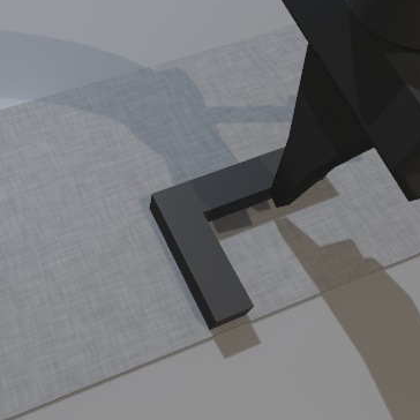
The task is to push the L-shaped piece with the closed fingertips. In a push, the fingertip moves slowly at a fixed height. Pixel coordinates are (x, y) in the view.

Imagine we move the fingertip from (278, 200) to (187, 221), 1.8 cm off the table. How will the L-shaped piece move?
It slides along with almost no turn.
